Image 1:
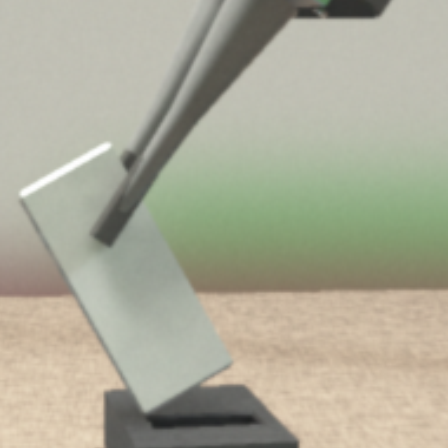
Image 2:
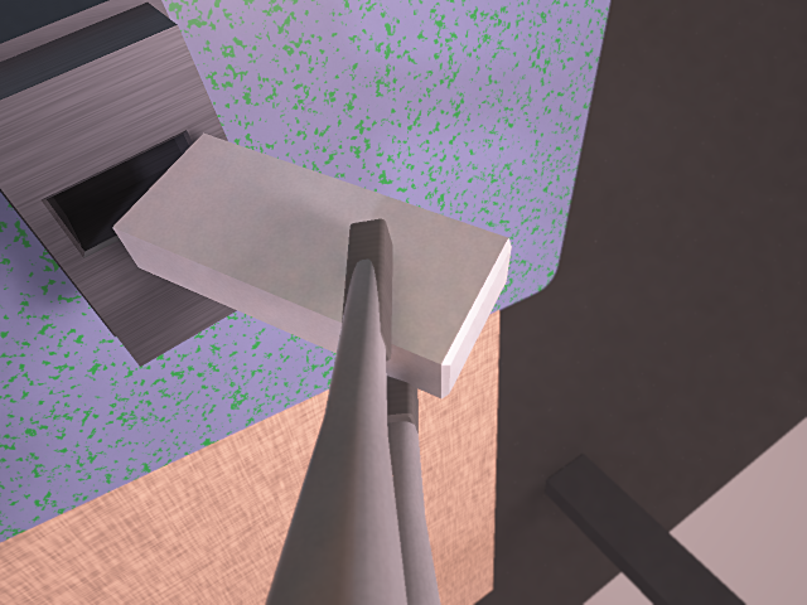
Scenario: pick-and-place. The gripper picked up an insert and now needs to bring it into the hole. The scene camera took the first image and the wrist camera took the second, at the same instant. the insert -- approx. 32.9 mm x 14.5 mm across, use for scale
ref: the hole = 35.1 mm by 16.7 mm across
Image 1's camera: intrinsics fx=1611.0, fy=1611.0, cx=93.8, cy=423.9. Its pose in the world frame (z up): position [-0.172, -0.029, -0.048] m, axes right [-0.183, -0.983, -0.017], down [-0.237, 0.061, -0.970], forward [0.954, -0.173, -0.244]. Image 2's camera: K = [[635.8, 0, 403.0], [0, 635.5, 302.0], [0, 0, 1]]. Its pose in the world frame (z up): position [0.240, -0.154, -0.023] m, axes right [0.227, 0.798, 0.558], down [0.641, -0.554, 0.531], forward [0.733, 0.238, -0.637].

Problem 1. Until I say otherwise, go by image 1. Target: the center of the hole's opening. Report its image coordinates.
(204, 419)
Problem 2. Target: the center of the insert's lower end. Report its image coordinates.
(187, 390)
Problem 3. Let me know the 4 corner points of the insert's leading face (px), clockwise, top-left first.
(144, 413), (224, 366), (231, 366), (149, 414)
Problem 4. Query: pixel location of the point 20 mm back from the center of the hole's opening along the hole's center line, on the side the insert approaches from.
(204, 360)
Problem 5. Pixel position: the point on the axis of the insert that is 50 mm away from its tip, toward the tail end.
(111, 255)
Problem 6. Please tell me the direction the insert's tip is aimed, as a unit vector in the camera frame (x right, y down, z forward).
[0.50, 0.86, 0.08]
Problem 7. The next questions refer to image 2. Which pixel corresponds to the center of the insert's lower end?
(167, 197)
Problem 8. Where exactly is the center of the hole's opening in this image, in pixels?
(134, 194)
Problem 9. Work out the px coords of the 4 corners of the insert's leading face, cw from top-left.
(198, 138), (212, 174), (135, 259), (114, 225)
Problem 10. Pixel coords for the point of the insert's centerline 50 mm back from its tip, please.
(348, 267)
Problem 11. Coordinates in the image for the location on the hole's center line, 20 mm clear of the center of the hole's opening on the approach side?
(160, 231)
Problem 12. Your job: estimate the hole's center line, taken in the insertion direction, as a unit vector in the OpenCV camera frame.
[-0.56, -0.53, 0.64]
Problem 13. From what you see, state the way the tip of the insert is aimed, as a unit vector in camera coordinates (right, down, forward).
[-0.89, -0.35, 0.29]
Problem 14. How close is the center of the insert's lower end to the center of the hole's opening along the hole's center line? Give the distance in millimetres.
10.6 mm
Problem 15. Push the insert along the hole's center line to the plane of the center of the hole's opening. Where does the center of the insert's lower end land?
(153, 179)
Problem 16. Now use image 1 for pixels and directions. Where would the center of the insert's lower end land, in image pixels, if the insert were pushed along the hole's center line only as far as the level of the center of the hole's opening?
(187, 421)
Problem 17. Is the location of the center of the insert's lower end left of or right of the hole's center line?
left
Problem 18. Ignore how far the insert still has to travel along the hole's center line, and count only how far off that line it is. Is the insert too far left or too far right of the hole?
left
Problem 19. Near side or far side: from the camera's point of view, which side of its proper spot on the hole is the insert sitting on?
Near side
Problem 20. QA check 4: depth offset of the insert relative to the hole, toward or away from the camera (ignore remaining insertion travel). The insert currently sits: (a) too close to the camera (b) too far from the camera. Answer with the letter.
a
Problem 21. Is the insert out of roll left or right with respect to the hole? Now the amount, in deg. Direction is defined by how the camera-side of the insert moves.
right, 2.2 degrees
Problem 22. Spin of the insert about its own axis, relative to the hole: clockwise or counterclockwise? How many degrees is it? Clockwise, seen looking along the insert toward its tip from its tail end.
counterclockwise, 2.2 degrees
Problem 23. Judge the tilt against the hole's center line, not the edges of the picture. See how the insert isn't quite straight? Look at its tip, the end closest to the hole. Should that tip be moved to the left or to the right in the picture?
Left
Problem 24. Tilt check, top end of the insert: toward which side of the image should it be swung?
Right
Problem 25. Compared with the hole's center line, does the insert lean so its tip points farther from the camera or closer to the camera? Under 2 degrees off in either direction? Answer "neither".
closer
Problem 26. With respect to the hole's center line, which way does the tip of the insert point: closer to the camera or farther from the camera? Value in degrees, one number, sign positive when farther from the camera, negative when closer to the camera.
-6.8
